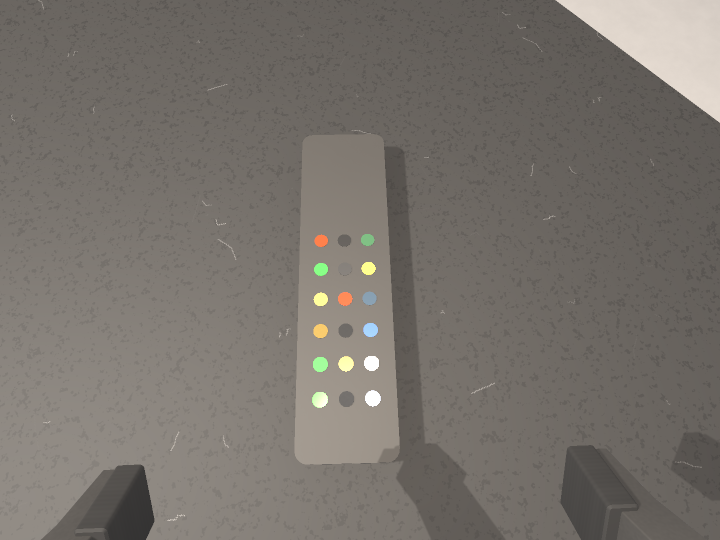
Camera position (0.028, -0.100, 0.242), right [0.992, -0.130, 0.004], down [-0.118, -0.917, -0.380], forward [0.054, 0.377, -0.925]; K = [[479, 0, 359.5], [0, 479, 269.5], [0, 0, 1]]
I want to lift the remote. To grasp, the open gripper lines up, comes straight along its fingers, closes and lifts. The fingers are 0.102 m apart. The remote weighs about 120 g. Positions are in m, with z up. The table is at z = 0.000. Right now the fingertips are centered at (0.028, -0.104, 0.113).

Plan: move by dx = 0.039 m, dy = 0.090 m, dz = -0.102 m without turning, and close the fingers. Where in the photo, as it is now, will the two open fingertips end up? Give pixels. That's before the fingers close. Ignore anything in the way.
(310, 281) and (506, 274)

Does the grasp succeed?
No
